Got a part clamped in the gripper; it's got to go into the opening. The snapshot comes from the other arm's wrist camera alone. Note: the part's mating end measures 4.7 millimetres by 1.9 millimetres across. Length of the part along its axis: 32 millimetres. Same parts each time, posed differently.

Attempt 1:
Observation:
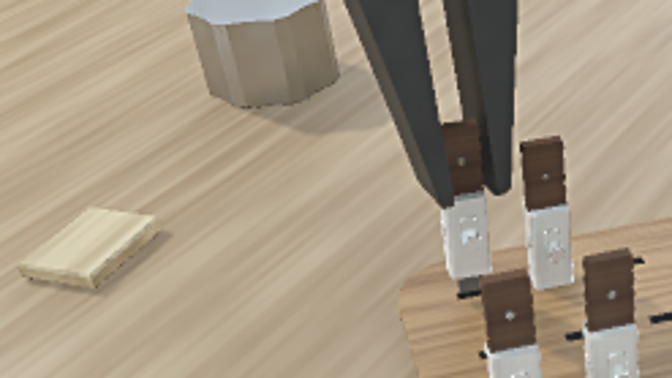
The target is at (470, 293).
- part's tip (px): (470, 288)

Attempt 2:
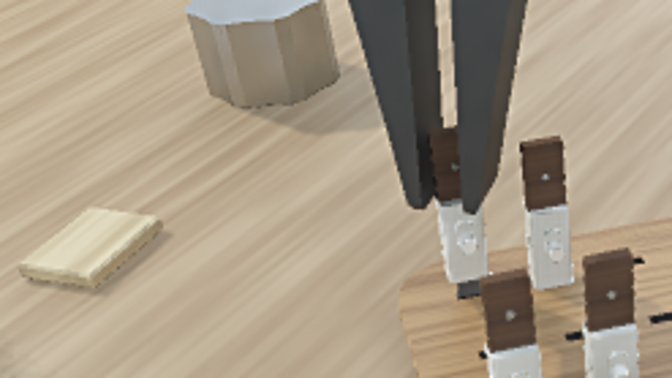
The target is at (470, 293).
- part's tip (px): (470, 292)

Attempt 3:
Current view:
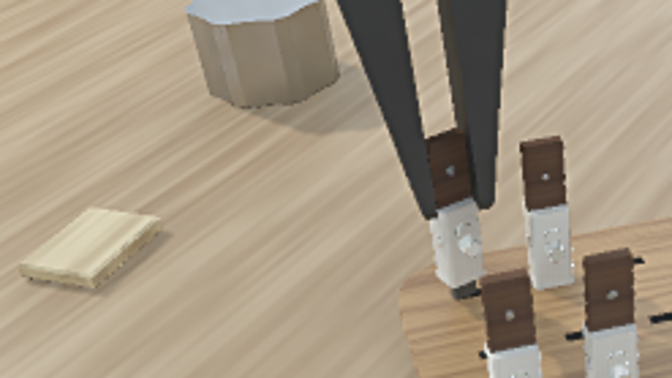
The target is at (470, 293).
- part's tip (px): (464, 294)

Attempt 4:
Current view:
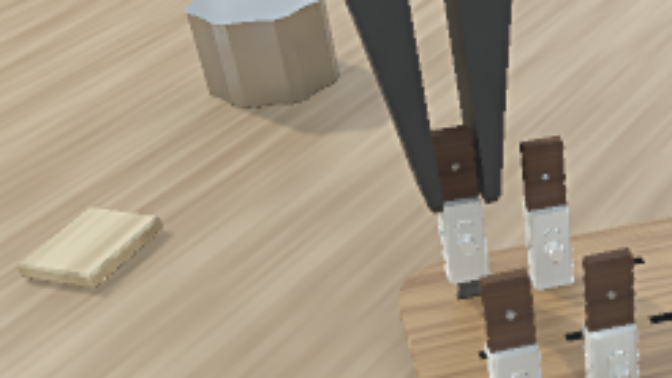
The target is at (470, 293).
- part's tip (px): (470, 293)

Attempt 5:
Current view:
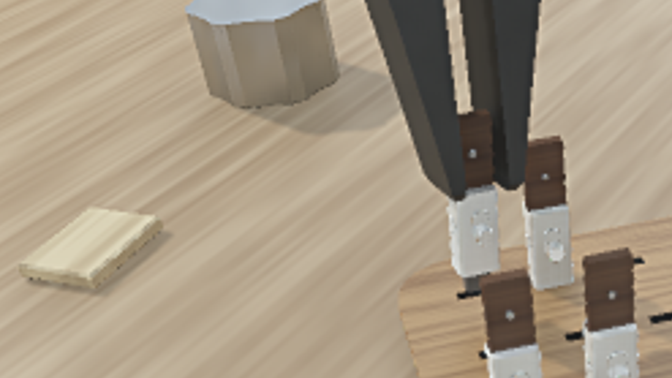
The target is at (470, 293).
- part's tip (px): (477, 287)

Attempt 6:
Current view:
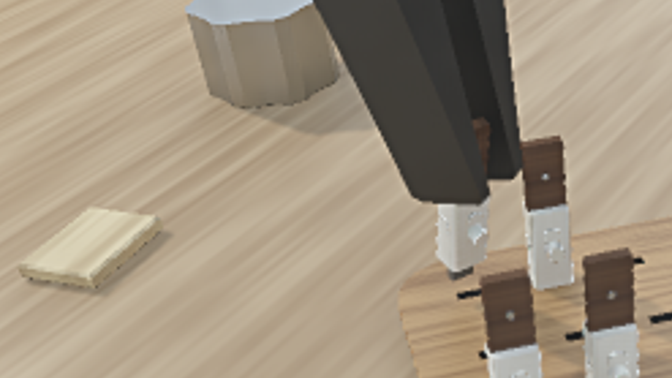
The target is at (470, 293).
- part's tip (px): (460, 274)

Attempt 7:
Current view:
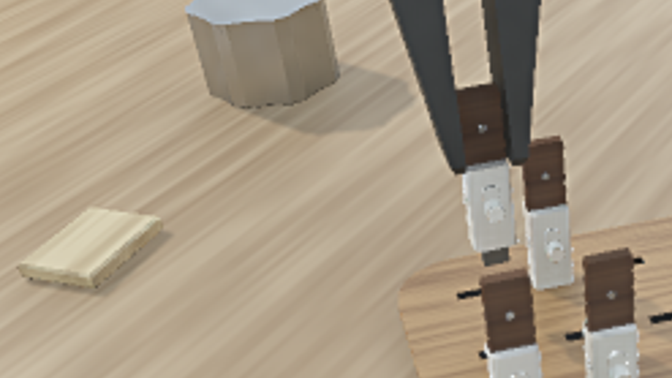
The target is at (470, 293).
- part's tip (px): (496, 261)
